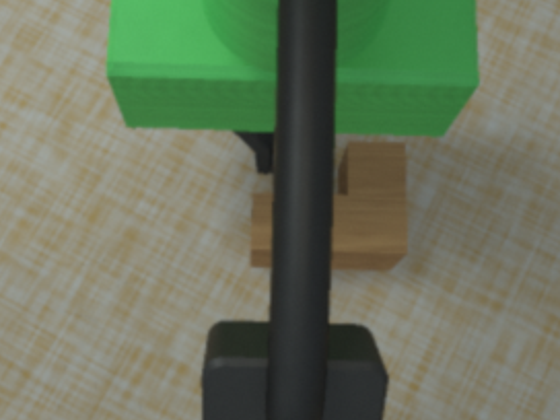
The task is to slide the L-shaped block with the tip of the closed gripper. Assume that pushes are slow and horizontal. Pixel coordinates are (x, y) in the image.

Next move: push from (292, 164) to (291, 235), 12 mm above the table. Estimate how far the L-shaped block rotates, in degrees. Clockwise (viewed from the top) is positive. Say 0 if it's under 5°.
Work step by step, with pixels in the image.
In the image, it goes mostly down.
The center of mass is at (337, 219).
The push's line passes left of the center of mass.
Pushing down, left of the center of mass, turns it counterclockwise.
Answer: -28
